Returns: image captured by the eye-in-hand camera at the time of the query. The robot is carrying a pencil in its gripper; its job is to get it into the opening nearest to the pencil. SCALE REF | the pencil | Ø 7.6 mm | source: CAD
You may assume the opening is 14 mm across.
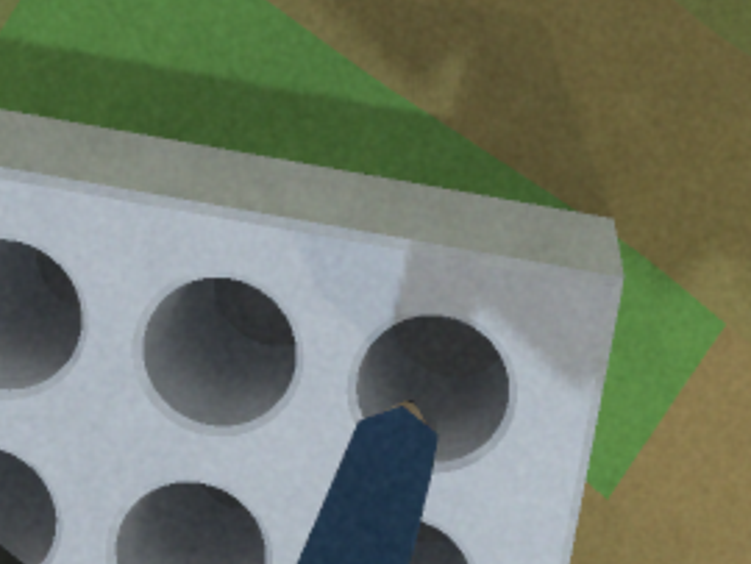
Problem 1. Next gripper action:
It's lined up and straight, so push it straight in.
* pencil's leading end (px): x=410, y=403
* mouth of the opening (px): x=432, y=391
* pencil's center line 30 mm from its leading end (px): x=371, y=521
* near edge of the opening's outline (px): x=454, y=320
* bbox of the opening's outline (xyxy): [355, 317, 508, 465]
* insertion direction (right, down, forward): [0.00, -0.19, 0.98]
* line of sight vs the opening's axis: 16°
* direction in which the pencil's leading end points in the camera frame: [0.00, -0.19, 0.98]
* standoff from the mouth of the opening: 2.6 mm
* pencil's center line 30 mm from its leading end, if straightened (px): x=370, y=521
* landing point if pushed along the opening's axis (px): x=412, y=395
